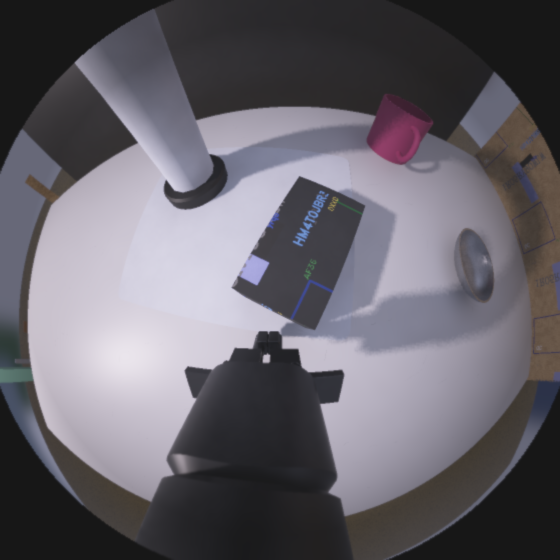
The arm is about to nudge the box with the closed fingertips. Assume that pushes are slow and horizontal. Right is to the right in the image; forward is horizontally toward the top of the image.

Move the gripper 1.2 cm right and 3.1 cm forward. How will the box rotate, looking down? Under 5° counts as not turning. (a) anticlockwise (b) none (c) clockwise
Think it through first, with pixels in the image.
The push goes from [268, 337] to [282, 303].
In the image, it goes mostly up.
The center of mass is at [303, 250]. Projected to the push's height, it's at [302, 254].
The push's line passes through the center of mass.
Pushing up, through the center of mass, slides it with almost no turn.
Answer: b
